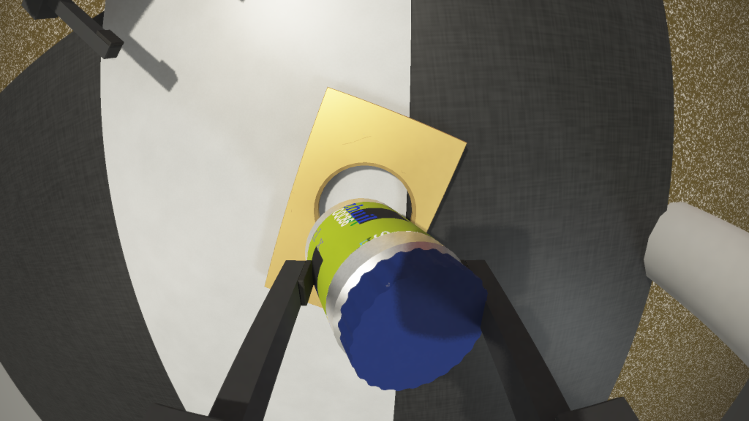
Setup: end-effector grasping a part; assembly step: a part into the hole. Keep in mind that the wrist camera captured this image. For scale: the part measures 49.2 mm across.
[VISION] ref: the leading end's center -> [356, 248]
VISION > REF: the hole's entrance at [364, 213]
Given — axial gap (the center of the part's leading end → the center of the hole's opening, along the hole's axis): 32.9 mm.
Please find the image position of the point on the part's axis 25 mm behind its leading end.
[375, 272]
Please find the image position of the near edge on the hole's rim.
[371, 166]
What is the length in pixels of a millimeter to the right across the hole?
1.8
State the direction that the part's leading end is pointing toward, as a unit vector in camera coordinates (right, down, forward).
[-0.36, -0.32, 0.88]
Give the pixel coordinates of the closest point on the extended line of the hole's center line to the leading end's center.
[361, 235]
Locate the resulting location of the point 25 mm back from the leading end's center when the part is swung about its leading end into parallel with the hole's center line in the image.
[352, 273]
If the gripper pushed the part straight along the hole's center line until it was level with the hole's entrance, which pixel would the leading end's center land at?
[360, 224]
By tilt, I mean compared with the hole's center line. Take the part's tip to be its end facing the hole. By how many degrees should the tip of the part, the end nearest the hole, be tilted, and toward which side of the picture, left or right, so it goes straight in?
21° to the right
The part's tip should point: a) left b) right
b
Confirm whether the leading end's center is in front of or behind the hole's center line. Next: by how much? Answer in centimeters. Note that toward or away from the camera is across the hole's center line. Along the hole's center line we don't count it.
0.7 cm behind
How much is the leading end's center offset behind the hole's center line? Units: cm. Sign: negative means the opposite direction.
0.7
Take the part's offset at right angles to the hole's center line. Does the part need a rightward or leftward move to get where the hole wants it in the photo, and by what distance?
Rightward, 2 mm
